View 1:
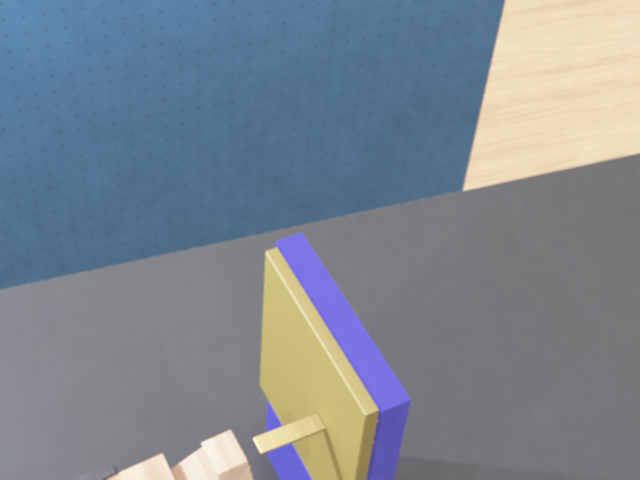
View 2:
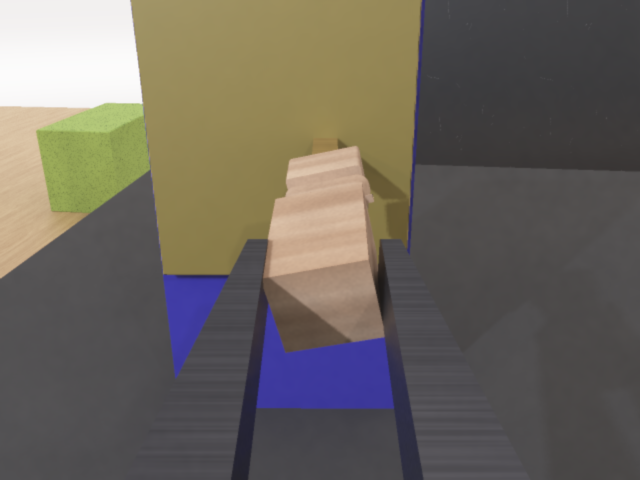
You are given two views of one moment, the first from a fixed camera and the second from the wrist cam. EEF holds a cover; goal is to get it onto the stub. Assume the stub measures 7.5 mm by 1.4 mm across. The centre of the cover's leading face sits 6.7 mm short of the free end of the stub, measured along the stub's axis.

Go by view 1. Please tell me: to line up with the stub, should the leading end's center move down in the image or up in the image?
Up
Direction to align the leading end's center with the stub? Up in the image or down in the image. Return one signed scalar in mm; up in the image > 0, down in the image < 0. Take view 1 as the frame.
1
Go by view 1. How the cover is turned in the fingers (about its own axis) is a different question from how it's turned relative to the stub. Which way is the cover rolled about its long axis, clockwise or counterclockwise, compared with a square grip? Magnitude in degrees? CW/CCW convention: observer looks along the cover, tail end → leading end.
Counterclockwise, 13 degrees
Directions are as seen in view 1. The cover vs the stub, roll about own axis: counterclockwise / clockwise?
Counterclockwise
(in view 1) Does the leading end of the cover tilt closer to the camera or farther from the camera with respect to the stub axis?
Closer
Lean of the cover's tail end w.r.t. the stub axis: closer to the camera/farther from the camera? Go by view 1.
Farther
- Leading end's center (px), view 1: (242, 455)
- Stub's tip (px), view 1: (257, 446)
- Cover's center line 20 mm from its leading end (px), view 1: (194, 477)
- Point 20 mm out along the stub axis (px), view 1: (209, 464)
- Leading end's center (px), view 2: (328, 173)
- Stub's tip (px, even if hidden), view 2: (324, 164)
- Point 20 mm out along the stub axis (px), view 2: (324, 187)
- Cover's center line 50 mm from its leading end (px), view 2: (325, 281)
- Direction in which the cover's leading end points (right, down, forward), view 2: [0.02, -0.51, 0.86]
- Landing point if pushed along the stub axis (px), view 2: (328, 166)
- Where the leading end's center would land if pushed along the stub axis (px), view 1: (258, 449)
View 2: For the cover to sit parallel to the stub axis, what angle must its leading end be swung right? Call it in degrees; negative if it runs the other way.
-1
